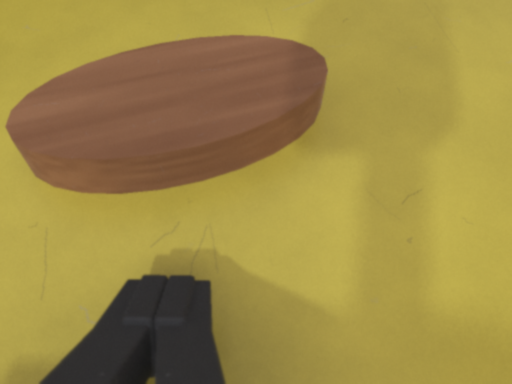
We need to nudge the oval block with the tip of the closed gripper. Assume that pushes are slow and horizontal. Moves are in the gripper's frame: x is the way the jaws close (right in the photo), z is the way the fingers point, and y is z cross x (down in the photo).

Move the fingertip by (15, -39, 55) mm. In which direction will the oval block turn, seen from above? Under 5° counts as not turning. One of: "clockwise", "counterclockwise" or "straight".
counterclockwise
